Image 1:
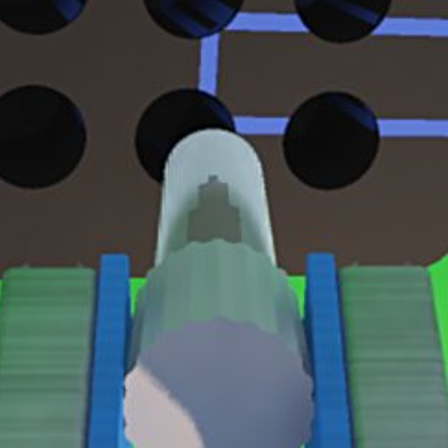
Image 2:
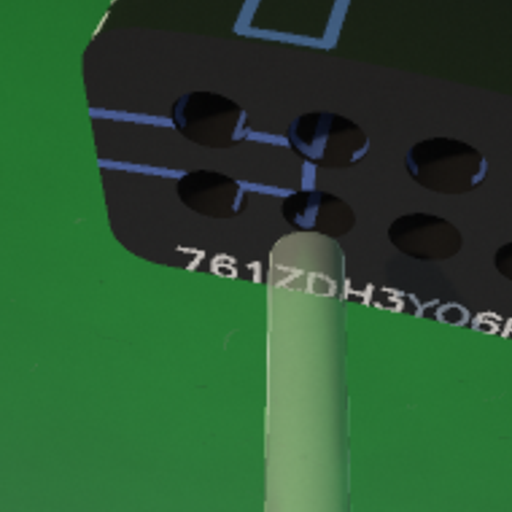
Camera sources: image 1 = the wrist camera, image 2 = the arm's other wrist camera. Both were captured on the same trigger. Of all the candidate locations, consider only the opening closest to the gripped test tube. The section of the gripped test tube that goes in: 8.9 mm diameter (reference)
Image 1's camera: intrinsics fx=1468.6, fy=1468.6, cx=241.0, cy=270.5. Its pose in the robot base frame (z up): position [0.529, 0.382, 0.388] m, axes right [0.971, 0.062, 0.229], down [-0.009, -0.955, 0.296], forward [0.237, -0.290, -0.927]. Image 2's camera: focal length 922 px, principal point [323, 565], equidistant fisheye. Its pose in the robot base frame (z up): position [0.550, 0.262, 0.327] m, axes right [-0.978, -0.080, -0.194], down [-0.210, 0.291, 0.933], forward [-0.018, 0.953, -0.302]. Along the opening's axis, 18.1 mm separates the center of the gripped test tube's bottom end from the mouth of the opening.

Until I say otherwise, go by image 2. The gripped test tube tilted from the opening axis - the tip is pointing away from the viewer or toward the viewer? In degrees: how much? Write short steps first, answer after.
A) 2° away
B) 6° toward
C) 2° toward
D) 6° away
If it were straight, the gripped test tube would be seen about 54° from end-on
It's seen about 52° from end-on
Its tail end leans 54 - 52 = 2° toward the viewer, so its tip points away from the viewer
Answer: A
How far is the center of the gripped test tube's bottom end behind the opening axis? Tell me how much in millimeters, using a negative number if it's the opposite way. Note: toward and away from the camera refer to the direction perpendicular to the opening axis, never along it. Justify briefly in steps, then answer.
Image 2: tip at [306, 252], opening at [327, 141]
Image 1: tip at [213, 175], opening at [186, 139]
Let g be the gap along the axis, d the offset away from image 2's camera, and s the offset to the right in image 2
s ≈ 1.2 mm
In image 2 it looks 13.6 mm out along the axis: 0.73 g + 0.69 d = 13.6
In image 1 it looks 4.0 mm out along the axis: 0.29 g - 0.62 d - 0.73 s = 4.0
Solving: g = 18.1 mm, d = 0.6 mm
Answer: 0.6
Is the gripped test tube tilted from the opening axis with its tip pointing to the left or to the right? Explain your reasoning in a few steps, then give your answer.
Tip at [306, 252]
30 mm back along its center line: [307, 482]
If it were straight, that would be at [248, 477]
The difference has a component of 57.9 px to the right
At about 9.56 px/mm, that's 57.9 / 9.56 = 6.1 mm
Its tail end leans asin(6.1 / 30) = 12° that way, so its tip points to the left
Answer: left
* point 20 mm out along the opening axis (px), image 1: [229, 186]
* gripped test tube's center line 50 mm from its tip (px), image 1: [218, 388]
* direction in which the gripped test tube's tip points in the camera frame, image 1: [-0.02, -0.31, 0.95]
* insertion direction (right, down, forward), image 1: [-0.23, -0.30, 0.93]
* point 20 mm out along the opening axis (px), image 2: [294, 259]
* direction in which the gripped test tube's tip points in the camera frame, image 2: [-0.01, -0.95, 0.31]
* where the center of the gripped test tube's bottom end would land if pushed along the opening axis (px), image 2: [335, 146]
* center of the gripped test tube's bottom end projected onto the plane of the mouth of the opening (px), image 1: [175, 133]
